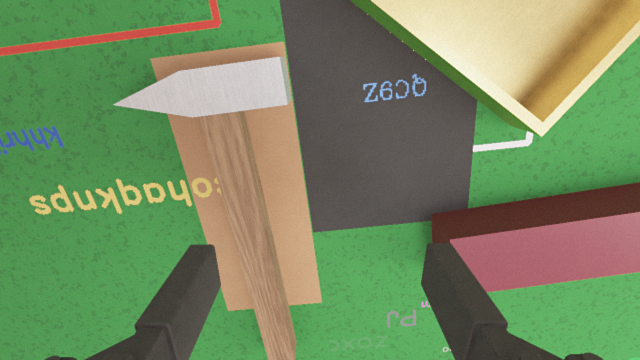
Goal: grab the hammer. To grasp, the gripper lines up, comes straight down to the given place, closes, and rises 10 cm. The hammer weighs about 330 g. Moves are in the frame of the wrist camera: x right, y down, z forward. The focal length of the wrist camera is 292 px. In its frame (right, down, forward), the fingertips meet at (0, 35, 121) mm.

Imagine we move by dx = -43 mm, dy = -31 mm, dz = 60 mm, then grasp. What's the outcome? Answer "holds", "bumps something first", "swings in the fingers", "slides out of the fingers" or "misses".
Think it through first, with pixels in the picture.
Open fingertips: (182, 187) and (319, 186)
Their height above the table: 11 mm
Way in: clear.
The fingers overlap it by 7 mm from their tips.
Width at the pads: 24 mm
Once gripped, the pads press on it head-on.
Weight: about 330 g
Center of mass: (227, 115), 44 mm horizontally from the middle of where it's gripped
The pads can hold that.
Answer: holds
